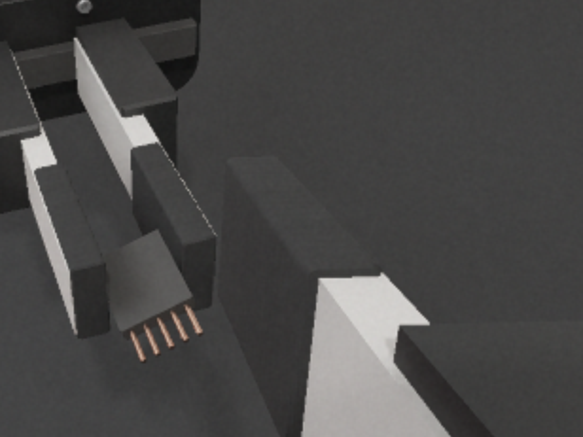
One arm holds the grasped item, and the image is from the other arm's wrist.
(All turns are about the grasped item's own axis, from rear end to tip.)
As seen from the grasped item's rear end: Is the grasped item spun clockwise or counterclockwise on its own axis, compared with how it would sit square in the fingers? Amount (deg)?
19 degrees clockwise
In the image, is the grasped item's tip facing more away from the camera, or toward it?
toward
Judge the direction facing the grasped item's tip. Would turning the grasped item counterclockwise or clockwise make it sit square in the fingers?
clockwise
